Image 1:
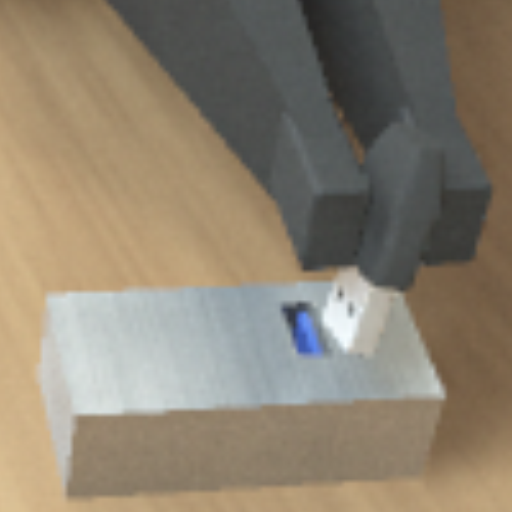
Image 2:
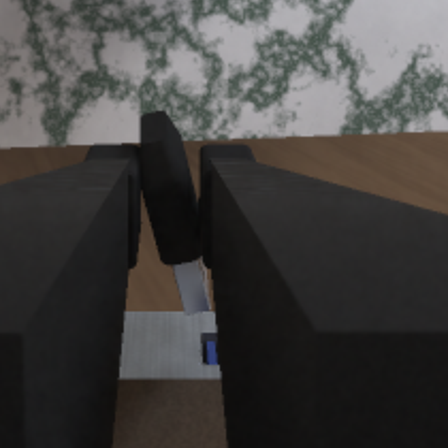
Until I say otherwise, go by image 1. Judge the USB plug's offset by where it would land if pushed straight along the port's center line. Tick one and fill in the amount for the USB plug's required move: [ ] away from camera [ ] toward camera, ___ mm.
Away from camera, 7.3 mm

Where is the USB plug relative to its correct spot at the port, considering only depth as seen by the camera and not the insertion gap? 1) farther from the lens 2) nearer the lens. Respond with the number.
2

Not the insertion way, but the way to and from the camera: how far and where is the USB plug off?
7.3 mm too close to the camera

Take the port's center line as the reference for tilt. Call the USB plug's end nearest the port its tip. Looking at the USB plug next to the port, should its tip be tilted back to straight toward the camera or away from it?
Its tip should be tilted back away from the camera.

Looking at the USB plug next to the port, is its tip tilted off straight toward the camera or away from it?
Its tip is tilted off toward the camera.

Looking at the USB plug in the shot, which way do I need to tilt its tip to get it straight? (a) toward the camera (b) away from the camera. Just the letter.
b

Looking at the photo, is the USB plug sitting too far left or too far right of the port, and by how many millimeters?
Too far right, 6.6 mm

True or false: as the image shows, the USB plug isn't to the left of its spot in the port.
True

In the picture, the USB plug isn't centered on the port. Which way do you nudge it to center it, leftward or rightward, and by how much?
Leftward, 6.6 mm

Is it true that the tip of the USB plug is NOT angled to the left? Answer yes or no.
no
